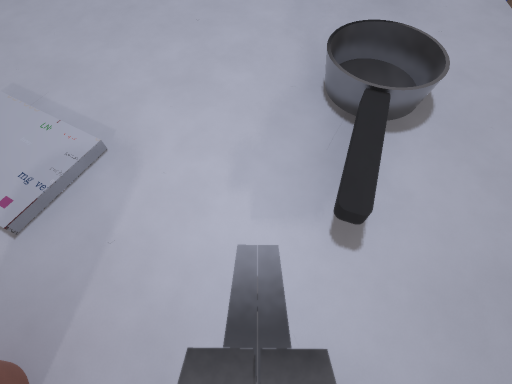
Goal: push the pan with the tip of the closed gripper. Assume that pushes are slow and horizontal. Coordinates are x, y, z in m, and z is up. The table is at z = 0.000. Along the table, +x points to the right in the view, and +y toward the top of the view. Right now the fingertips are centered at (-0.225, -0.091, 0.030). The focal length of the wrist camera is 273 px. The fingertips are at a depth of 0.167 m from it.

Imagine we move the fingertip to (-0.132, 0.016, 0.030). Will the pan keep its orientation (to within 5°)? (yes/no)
no

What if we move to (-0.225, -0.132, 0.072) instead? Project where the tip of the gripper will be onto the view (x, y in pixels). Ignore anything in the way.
(258, 321)

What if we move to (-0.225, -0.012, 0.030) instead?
(257, 153)

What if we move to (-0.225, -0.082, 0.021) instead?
(257, 245)
